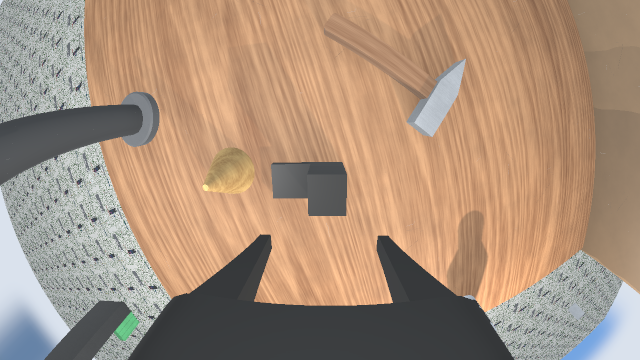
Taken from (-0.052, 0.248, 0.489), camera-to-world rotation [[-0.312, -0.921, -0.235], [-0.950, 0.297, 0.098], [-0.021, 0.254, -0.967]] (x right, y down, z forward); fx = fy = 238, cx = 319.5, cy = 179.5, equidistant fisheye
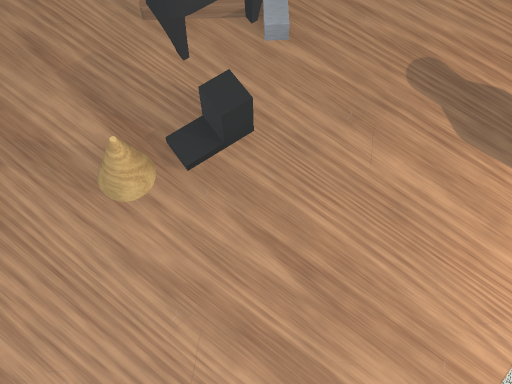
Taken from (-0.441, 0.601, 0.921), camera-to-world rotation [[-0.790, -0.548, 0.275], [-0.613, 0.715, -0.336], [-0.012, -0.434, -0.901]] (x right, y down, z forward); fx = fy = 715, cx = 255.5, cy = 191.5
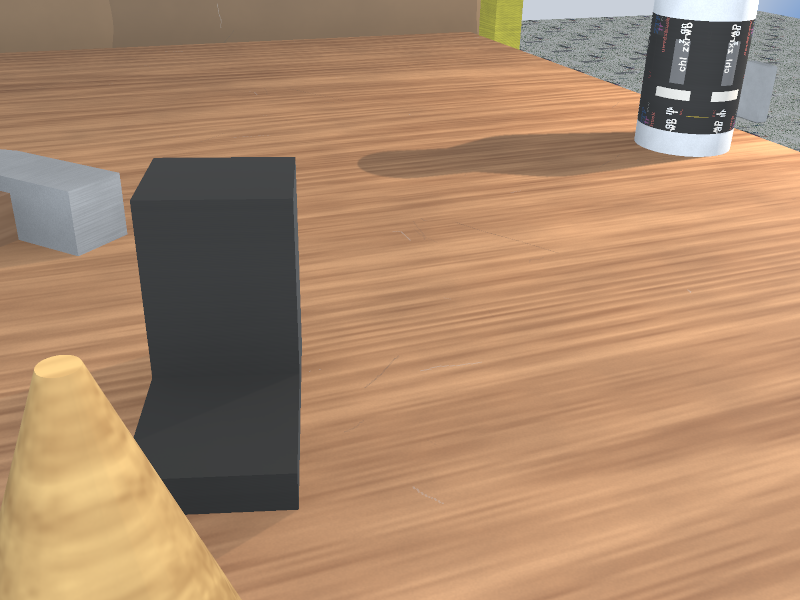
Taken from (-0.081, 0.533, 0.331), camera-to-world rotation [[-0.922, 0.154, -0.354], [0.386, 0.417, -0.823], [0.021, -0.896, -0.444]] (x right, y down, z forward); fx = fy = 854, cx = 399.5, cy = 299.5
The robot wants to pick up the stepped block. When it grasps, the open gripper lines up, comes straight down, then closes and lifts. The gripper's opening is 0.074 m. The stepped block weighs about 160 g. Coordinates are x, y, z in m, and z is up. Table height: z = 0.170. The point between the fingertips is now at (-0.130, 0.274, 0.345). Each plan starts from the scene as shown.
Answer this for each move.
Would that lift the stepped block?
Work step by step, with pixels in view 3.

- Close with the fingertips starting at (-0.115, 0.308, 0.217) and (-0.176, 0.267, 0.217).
Open fingertips: (197, 310) and (350, 233)
Their height above the table: 0.047 m
Way in: clear.
The fingers overlap it by 0.027 m from their tips.
They meet a corner or a slope.
That's too steep for friction to hold.
Answer: No

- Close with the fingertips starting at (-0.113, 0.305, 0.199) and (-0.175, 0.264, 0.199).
Open fingertips: (196, 360) and (344, 277)
Their height above the table: 0.029 m
Way in: clear.
The fingers overlap it by 0.045 m from their tips.
They meet a corner or a slope.
That's too steep for friction to hold.
Answer: No

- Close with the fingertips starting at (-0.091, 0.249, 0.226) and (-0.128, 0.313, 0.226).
Open fingertips: (91, 220) and (246, 282)
Their height above the table: 0.056 m
Way in: clear.
The fingers overlap it by 0.018 m from their tips.
They meet a corner or a slope.
That's too steep for friction to hold.
Answer: No
